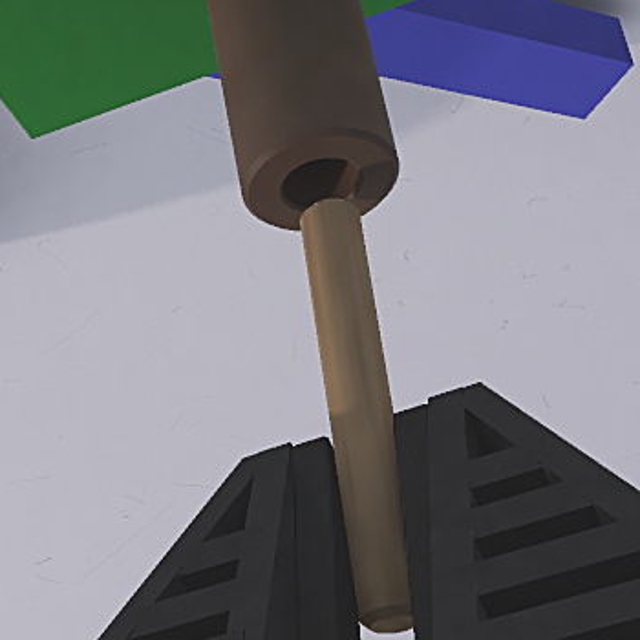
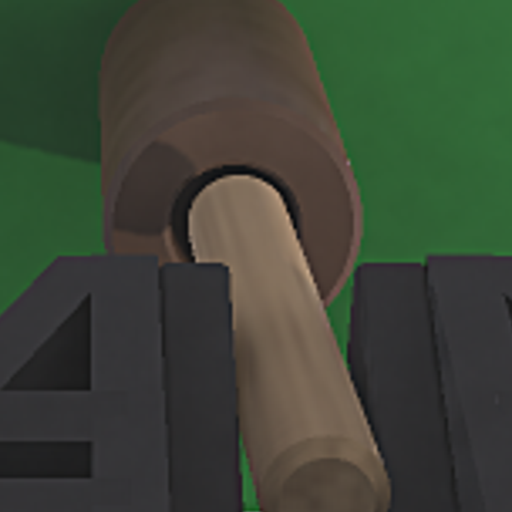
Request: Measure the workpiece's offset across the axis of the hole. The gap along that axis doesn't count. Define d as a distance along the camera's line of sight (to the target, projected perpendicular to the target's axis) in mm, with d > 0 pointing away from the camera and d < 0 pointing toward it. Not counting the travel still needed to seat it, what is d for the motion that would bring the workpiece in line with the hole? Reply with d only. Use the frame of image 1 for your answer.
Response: -1

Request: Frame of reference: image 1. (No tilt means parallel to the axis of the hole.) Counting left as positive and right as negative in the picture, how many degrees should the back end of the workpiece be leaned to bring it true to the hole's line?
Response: -2°

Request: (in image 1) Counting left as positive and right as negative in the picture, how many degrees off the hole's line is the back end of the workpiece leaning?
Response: 2°
